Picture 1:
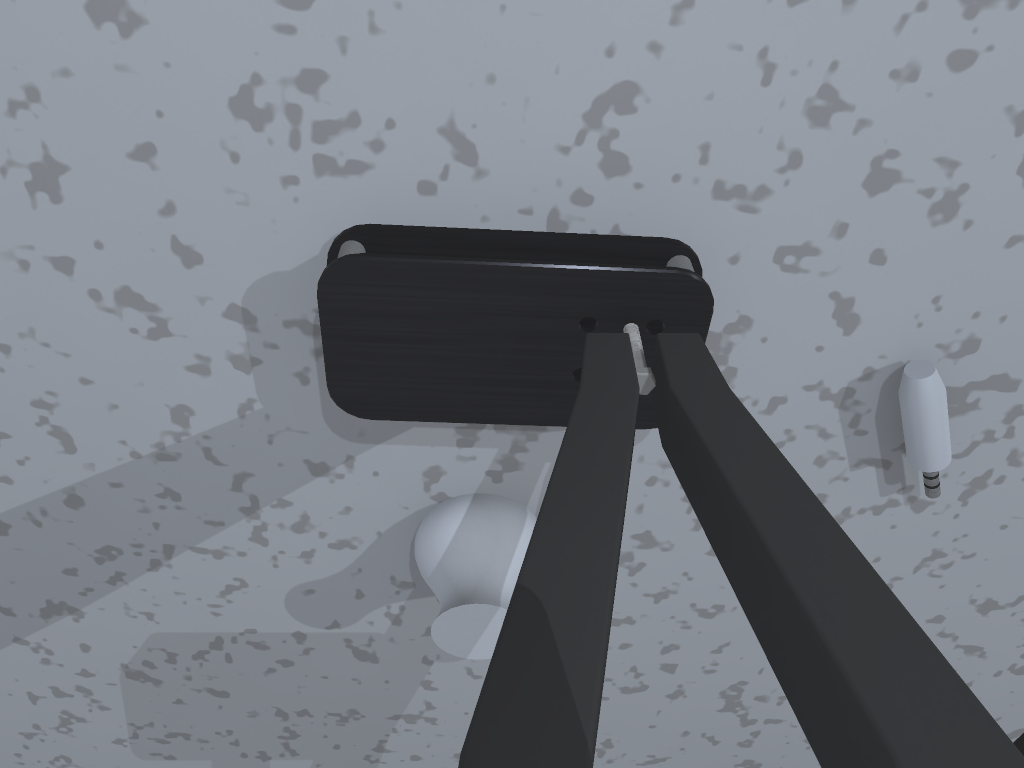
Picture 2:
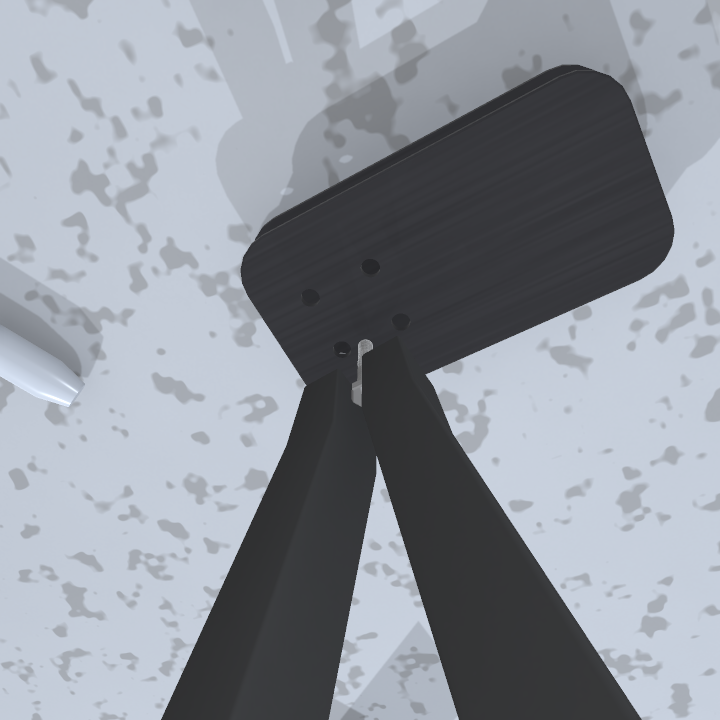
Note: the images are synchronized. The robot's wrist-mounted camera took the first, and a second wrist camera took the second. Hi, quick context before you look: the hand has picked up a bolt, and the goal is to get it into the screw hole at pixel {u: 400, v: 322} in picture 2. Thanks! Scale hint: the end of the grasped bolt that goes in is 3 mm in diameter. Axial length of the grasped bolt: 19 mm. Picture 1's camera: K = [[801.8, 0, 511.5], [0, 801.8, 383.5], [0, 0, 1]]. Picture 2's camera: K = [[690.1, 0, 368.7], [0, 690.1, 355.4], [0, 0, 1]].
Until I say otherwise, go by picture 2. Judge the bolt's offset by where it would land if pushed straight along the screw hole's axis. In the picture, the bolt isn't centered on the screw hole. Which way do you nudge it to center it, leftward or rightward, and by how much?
Rightward, 6.5 mm
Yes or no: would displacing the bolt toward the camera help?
Yes
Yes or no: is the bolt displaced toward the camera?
No
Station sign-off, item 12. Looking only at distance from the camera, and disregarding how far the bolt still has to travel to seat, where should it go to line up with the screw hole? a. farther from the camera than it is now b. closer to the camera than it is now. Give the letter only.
b
